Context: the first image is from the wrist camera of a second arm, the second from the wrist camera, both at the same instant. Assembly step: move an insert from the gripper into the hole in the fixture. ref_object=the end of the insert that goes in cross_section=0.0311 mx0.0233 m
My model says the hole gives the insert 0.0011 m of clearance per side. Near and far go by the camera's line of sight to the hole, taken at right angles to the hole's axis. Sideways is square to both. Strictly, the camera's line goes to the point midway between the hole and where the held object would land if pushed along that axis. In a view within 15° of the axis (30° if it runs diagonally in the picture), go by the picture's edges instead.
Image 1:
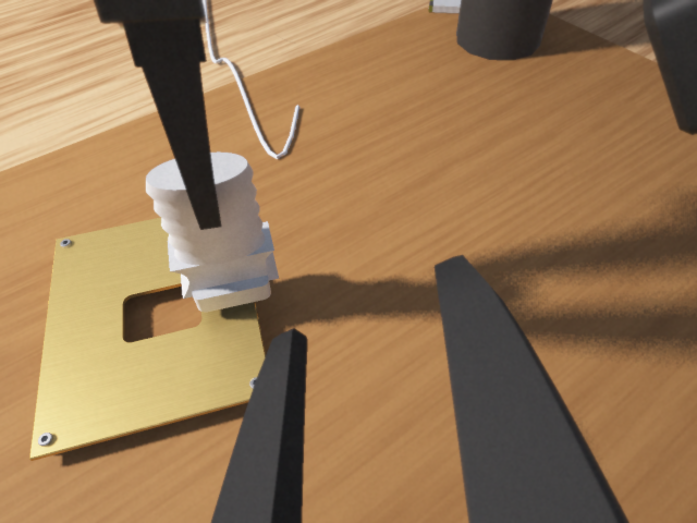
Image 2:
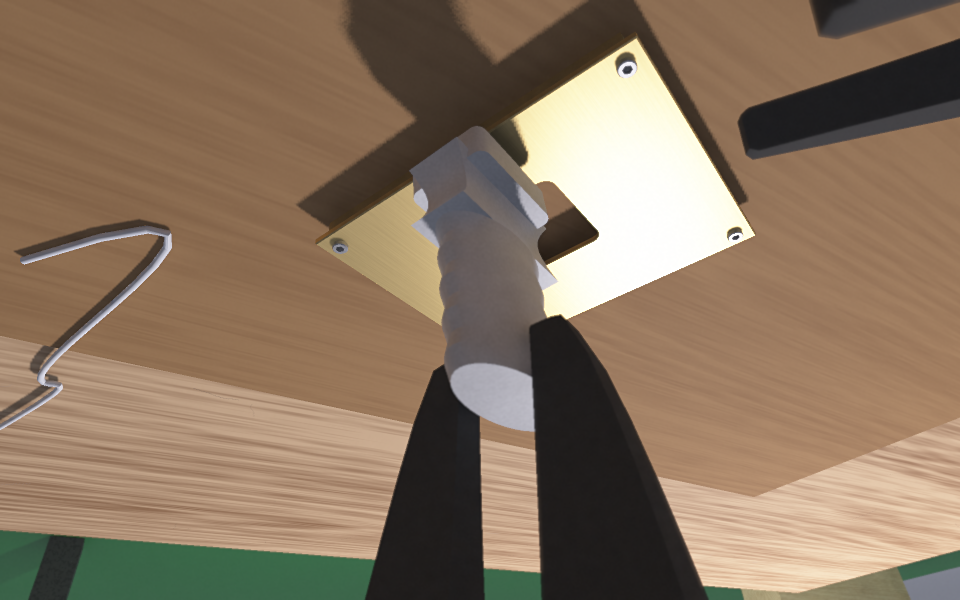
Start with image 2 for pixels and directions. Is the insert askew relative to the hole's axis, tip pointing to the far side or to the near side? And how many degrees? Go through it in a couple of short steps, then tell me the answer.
If it were straight, the insert would be seen about 43° from end-on
It's seen about 39° from end-on
Its tail end leans 43 - 39 = 4° to the near side, so its tip points to the far side
Answer: 4° to the far side

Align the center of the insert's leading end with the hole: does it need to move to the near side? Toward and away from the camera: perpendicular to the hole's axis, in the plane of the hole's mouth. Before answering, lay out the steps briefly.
Image 2: tip at (478,181), hole at (542,227)
Image 1: tip at (232,284), hole at (161,310)
Let g be the gap along the axis, d the offset away from image 2's camera, and s the offset to the right in image 2
s ≈ -16.6 mm
In image 2 it looks -15.2 mm out along the axis: 0.74 g + 0.67 d + 0.04 s = -15.2
In image 1 it looks 30.6 mm across the axis (right is positive): -0.64 d - 0.77 s = 30.6
Solving: g = 5.6 mm, d = -27.8 mm
Answer: no

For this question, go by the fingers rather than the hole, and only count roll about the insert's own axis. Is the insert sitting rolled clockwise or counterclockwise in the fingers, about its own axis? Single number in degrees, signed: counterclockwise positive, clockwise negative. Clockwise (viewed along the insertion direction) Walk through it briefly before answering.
Across its tip, its midline runs from (447,201) to (512,159)
Square in the fingers, that would run from (447,201) to (512,159)
So it's rolled about 0°
Answer: 0

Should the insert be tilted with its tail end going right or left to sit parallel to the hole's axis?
left
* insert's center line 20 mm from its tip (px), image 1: (224,258)
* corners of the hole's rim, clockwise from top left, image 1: (122,296), (197,279), (202,325), (122,344)
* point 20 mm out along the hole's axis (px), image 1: (146,283)
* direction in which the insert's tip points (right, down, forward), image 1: [-0.02, 0.58, 0.82]
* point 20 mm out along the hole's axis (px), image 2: (550,277)
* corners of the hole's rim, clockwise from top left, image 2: (477,217), (548,176), (603,236), (537,270)
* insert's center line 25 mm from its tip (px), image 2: (488,245)
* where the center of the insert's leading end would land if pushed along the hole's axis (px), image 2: (477,166)
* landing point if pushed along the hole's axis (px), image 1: (235,292)
